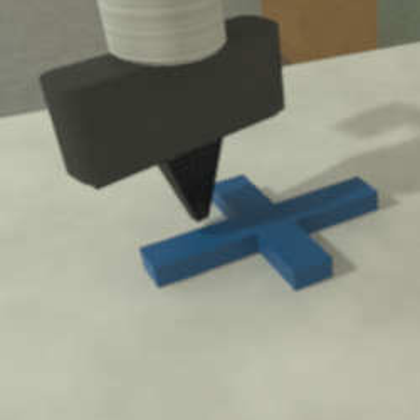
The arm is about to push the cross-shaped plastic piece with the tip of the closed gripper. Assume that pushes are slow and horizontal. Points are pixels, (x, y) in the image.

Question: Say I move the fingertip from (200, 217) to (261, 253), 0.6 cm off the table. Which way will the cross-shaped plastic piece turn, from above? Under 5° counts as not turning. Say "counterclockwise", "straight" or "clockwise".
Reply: counterclockwise
